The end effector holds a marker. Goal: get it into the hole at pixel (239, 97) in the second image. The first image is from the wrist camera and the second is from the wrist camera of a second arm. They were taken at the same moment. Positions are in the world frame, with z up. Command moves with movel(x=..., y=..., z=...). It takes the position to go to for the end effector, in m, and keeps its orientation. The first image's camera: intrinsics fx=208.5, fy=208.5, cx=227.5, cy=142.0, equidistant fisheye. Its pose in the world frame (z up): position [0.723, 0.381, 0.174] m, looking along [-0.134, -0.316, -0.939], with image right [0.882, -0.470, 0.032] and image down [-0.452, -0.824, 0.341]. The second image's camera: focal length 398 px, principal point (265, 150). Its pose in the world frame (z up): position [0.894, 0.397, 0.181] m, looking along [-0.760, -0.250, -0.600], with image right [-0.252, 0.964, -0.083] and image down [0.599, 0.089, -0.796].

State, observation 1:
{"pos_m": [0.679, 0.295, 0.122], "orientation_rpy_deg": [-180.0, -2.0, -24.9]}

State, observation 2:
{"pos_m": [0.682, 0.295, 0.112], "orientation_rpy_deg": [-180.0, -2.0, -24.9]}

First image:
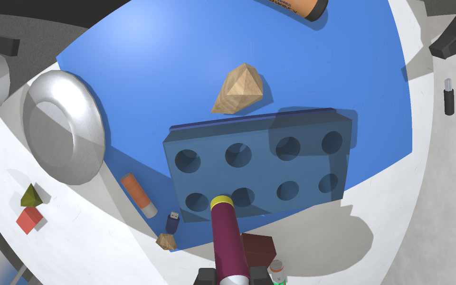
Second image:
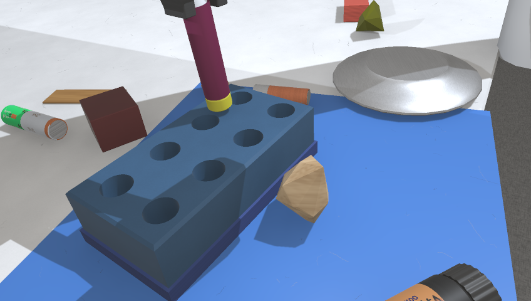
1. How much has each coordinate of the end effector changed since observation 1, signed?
[0.003, 0.000, -0.010]
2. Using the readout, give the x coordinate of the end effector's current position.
0.682 m
